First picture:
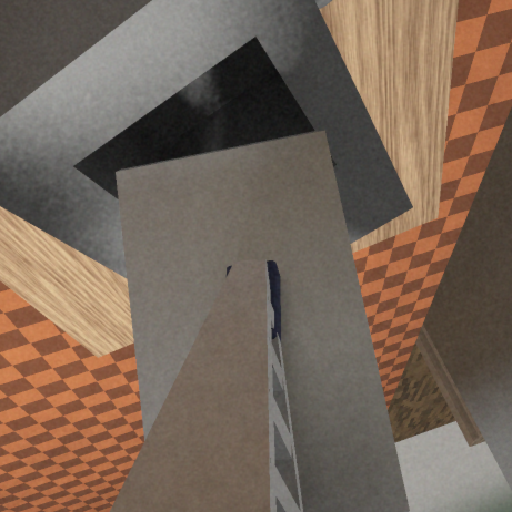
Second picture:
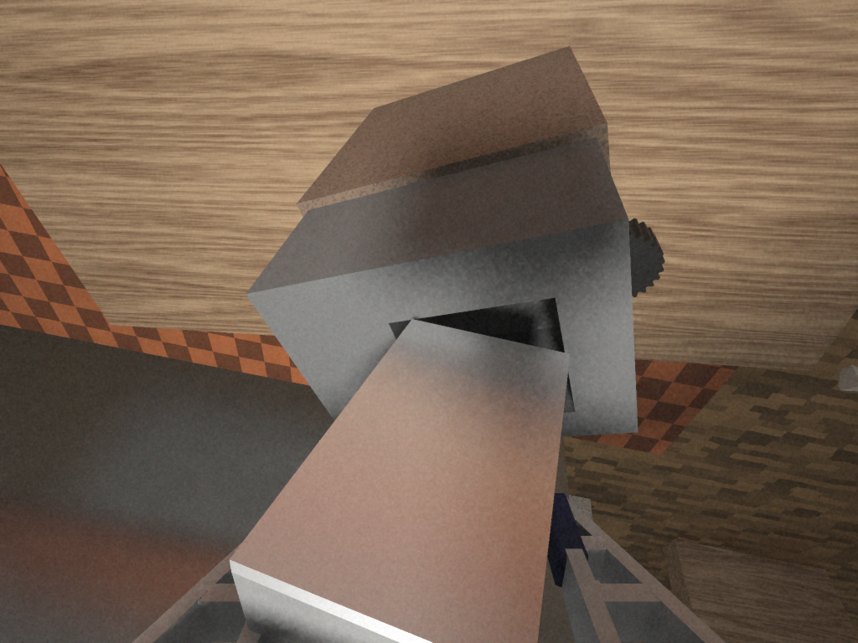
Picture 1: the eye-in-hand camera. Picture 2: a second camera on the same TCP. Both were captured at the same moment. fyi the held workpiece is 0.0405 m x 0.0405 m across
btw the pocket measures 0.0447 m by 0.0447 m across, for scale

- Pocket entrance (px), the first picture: (218, 165)
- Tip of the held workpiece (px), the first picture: (235, 197)
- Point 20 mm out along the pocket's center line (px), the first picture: (245, 232)
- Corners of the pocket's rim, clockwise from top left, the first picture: (72, 166), (255, 36), (336, 164), (192, 254)
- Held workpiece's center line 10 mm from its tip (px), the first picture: (242, 238)
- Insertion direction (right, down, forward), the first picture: [-0.33, -0.83, 0.44]
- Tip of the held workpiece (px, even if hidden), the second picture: (479, 395)
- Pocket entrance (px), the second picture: (486, 369)
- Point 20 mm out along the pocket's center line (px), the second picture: (482, 426)
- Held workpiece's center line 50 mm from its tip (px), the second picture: (417, 560)
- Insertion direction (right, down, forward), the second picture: [0.14, -0.65, 0.75]
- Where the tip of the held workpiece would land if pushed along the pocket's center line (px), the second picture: (481, 371)
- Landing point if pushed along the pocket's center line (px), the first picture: (223, 168)
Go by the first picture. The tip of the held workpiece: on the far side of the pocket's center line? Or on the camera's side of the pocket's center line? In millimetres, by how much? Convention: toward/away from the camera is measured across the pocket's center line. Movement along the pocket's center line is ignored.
Far side, 1 mm
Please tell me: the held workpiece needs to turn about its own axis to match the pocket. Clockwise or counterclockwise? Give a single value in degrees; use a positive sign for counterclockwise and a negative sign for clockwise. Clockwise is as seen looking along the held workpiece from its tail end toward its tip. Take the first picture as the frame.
19
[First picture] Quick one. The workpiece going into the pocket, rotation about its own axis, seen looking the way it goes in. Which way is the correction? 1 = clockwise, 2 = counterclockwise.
2
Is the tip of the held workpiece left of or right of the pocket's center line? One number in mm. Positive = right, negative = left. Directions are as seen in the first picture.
1
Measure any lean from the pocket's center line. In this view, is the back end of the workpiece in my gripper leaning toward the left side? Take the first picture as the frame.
Yes
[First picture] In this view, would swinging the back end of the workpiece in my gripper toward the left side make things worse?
Yes
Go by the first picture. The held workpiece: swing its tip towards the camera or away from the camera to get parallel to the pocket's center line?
Away
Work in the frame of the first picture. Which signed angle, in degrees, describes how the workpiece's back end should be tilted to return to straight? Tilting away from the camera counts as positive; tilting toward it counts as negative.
-10°
